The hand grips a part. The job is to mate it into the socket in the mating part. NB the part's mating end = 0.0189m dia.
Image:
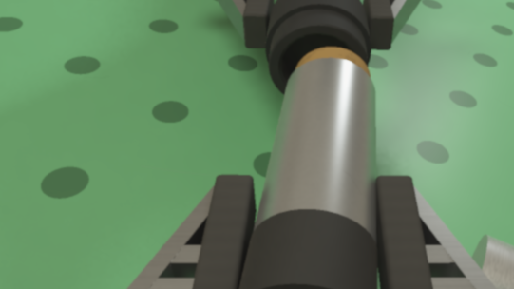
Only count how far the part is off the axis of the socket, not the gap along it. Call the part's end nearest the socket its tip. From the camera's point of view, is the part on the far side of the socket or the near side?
The near side

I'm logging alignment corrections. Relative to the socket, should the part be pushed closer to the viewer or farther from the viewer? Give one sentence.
It should be pushed farther from the viewer.

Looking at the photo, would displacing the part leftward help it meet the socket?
Yes

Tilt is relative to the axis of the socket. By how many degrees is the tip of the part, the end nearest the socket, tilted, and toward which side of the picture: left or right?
4.9° to the right

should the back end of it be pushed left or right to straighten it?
right

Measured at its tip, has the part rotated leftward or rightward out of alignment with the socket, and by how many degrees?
Rightward, 4.9°
